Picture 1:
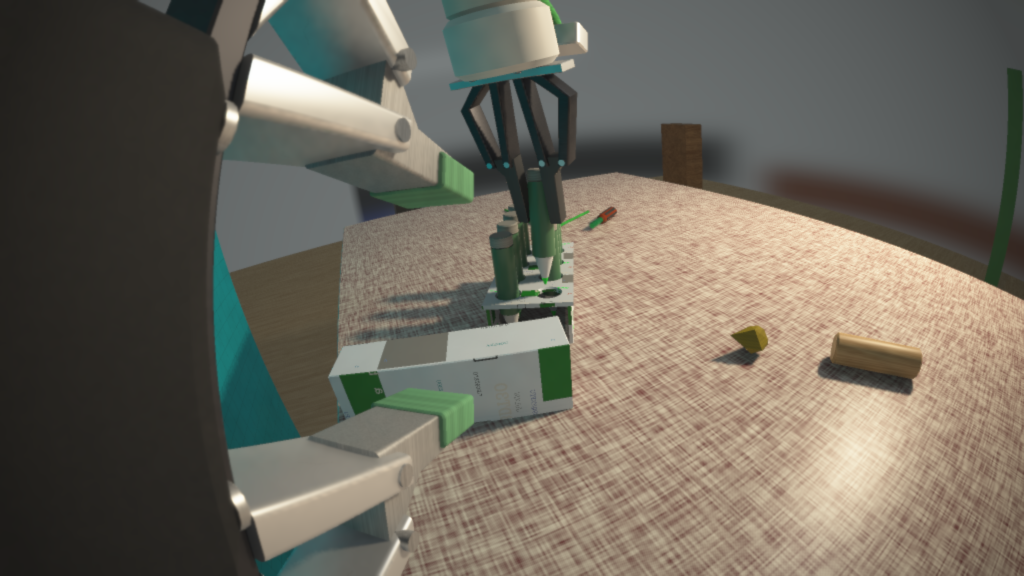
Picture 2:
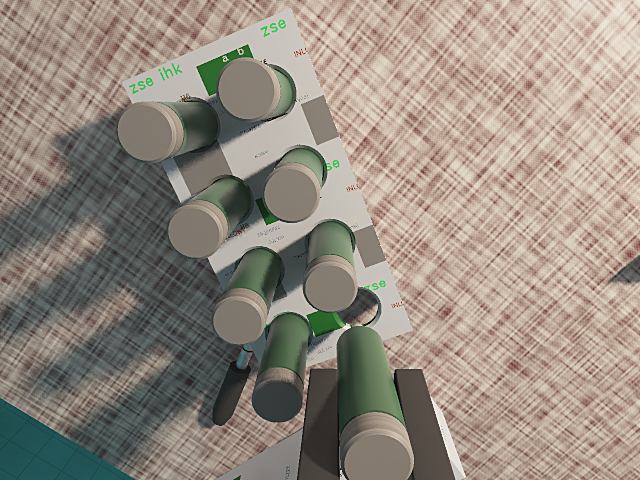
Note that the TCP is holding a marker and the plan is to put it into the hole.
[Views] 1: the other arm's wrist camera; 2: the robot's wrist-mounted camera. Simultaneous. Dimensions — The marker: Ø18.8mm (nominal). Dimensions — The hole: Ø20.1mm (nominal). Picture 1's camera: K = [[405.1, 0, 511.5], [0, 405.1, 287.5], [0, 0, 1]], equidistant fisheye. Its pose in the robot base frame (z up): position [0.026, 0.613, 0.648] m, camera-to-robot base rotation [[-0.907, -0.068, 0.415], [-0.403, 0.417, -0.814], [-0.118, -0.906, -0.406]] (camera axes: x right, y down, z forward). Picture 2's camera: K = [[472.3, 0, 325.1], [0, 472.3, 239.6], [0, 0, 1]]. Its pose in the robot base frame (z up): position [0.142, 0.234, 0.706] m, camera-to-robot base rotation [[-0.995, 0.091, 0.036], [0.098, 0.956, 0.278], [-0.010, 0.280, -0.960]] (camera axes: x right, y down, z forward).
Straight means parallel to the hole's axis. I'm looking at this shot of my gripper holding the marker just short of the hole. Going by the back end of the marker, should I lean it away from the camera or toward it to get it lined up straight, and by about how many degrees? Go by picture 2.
Away from the camera, 5°

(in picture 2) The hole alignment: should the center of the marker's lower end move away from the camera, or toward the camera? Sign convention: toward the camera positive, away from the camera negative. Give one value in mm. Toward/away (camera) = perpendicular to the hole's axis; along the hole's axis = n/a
2.9

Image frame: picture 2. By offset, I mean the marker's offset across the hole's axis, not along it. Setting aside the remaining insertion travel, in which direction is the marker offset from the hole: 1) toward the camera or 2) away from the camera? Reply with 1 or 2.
2
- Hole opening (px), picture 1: (548, 292)
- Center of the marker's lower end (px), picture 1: (545, 284)
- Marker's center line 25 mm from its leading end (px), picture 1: (543, 254)
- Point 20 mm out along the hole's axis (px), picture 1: (546, 270)
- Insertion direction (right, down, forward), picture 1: [0.12, 0.91, 0.41]
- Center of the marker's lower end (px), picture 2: (356, 324)
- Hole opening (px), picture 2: (357, 309)
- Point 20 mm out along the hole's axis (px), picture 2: (359, 329)
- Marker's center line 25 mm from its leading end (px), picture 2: (359, 347)
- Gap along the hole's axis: 8.9 mm
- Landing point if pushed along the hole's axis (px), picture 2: (355, 315)
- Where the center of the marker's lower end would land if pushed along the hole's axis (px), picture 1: (546, 293)
